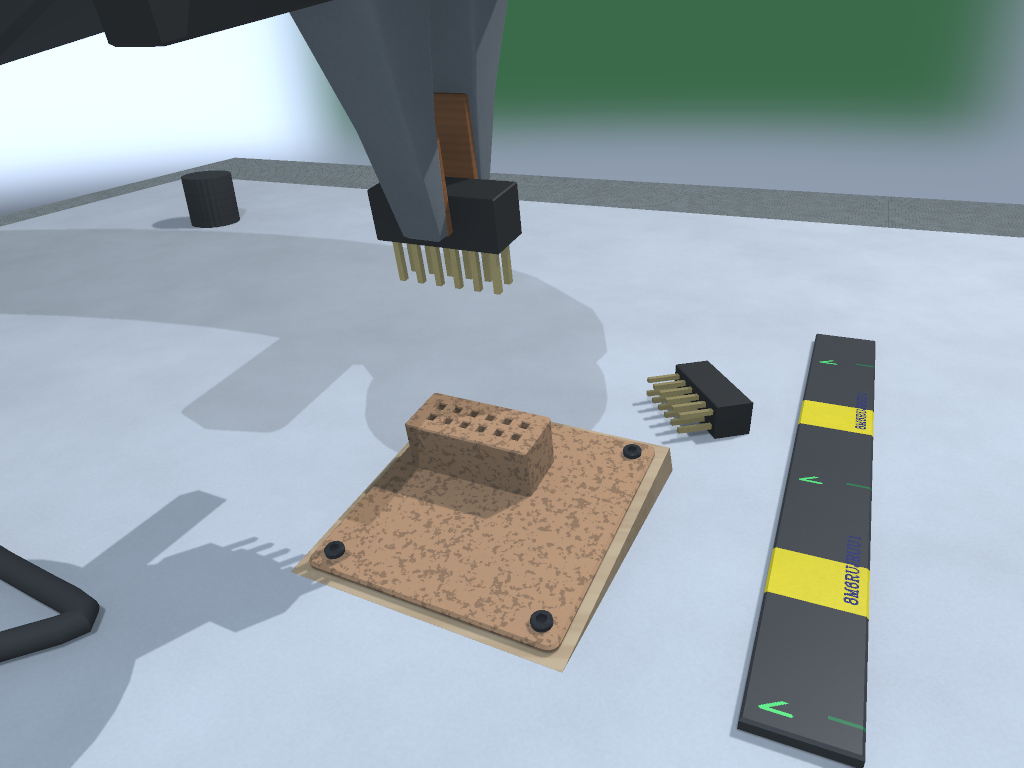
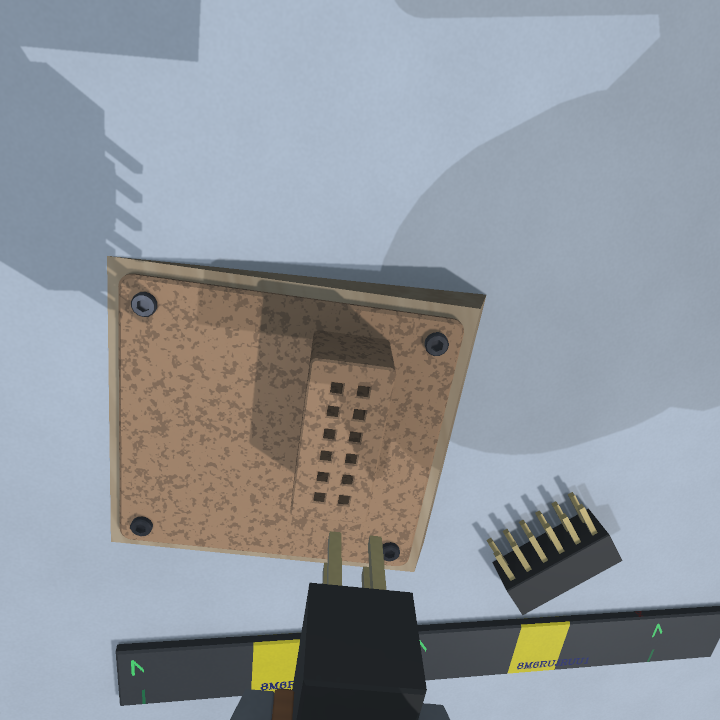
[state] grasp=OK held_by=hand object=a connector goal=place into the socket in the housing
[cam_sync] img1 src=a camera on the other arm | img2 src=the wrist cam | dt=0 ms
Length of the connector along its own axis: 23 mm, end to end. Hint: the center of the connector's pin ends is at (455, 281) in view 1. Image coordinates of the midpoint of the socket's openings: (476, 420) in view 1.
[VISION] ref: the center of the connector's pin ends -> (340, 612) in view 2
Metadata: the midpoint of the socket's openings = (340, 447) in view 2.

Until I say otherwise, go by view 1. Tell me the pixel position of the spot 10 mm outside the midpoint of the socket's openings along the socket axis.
(472, 390)
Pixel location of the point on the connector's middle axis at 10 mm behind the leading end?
(449, 241)
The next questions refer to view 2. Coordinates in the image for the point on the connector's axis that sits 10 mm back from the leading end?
(340, 679)
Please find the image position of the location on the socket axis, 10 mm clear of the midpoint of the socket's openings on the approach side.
(340, 476)
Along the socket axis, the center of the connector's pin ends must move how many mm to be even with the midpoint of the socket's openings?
41 mm
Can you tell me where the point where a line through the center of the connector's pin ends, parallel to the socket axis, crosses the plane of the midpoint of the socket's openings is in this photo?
(340, 447)
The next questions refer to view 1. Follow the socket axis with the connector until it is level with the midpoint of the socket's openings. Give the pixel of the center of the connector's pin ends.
(476, 420)
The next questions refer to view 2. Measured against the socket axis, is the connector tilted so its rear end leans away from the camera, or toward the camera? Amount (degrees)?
0 degrees
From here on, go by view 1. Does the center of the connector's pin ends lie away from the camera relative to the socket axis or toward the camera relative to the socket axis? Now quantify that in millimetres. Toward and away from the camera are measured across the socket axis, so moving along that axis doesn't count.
0 mm
